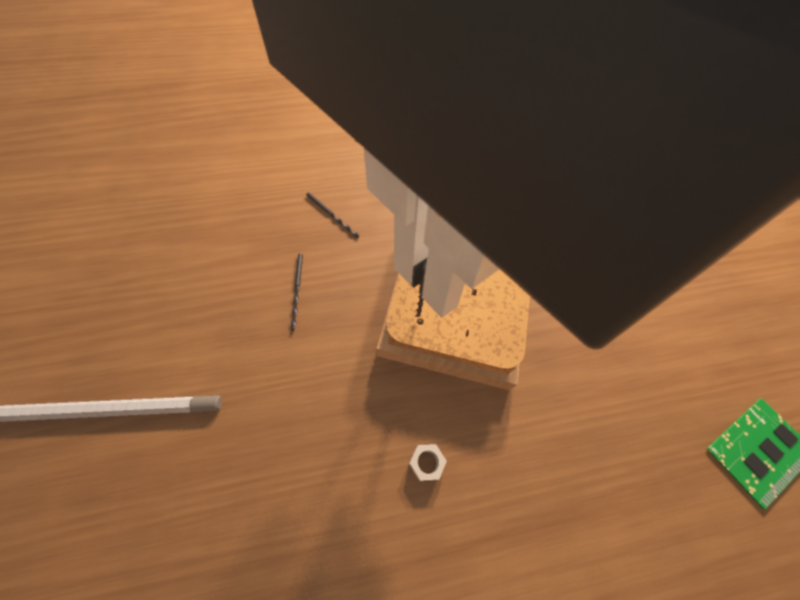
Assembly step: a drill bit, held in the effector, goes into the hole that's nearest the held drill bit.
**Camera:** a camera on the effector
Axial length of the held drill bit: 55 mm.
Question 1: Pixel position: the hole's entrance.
[420, 321]

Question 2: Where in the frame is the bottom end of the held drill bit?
[417, 315]

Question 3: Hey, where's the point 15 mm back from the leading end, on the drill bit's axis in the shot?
[419, 305]

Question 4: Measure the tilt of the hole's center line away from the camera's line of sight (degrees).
24.1

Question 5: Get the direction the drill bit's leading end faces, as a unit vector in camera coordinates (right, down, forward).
[0.00, 0.40, 0.91]

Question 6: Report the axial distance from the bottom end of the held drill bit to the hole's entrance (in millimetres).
3.4

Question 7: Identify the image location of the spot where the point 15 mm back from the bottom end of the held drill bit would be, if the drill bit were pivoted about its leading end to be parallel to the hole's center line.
[420, 303]

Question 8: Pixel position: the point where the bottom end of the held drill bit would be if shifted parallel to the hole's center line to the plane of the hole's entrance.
[417, 318]

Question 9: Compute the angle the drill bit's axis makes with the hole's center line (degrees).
3.8
